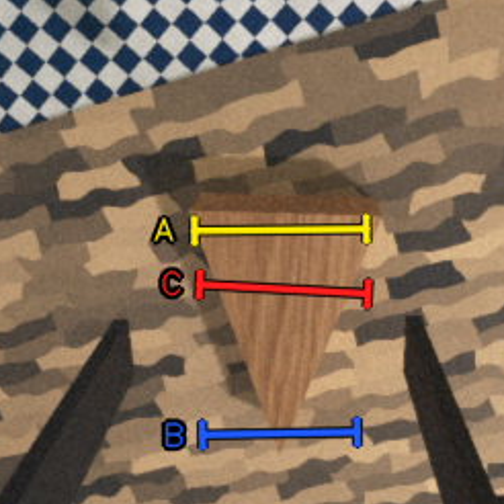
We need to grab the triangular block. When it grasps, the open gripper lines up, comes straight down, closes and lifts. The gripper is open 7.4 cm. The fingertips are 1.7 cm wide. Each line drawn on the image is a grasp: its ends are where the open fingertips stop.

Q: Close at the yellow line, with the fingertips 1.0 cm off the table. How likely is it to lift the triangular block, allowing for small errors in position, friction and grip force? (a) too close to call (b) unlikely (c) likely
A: b
